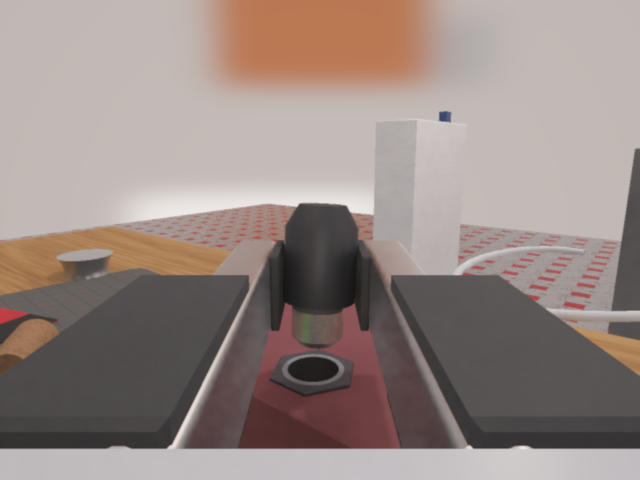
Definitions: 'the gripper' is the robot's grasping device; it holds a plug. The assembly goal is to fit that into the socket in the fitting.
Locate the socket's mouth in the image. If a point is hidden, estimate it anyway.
(313, 368)

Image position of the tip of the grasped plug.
(316, 341)

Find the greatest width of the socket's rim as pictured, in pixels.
51 px

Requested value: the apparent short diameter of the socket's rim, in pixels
25 px

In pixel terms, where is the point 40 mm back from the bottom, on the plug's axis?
(322, 217)

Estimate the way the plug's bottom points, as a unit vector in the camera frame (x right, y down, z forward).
[-0.05, 0.99, 0.14]

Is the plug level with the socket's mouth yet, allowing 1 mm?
no

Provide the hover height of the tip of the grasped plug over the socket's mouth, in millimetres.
9.6 mm

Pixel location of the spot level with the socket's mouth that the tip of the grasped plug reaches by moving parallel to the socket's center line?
(316, 369)

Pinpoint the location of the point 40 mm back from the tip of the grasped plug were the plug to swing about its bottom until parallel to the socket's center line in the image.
(316, 218)

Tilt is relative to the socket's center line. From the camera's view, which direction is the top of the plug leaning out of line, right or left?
Right

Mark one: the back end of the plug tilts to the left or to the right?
right

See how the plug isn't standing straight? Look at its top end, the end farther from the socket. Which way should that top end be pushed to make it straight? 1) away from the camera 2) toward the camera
2

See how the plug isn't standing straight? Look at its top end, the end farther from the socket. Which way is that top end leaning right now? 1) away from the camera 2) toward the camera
1
